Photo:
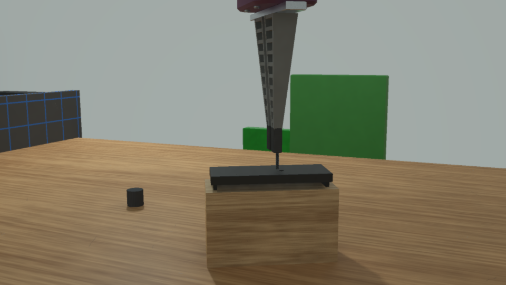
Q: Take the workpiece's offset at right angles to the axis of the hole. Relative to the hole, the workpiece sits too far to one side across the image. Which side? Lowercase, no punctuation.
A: left
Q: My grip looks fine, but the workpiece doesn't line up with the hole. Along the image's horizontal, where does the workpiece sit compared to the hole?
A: To the left of it.
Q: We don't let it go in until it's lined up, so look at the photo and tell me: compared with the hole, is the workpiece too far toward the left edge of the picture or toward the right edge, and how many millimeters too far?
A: Toward the left edge, 4 mm
